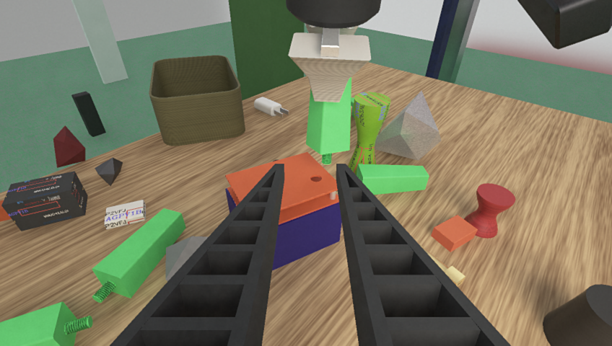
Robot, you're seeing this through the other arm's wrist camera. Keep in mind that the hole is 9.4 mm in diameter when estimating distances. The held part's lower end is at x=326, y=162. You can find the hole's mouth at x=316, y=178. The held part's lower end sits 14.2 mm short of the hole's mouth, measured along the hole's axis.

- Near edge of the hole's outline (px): x=315, y=181
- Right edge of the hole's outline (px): x=321, y=178
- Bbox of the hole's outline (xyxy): [310, 174, 321, 181]
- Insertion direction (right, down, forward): [-0.02, 0.80, 0.60]
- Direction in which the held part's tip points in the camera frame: [-0.03, 0.90, 0.43]
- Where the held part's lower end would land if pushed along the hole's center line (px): x=325, y=177
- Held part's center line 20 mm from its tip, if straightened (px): x=327, y=140

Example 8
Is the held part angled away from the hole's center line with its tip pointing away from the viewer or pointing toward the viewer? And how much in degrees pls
12 degrees toward

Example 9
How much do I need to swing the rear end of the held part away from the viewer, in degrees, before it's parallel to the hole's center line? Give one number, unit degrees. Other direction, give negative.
-12

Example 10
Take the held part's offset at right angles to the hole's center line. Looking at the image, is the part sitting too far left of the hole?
No

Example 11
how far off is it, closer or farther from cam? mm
farther, 2.5 mm
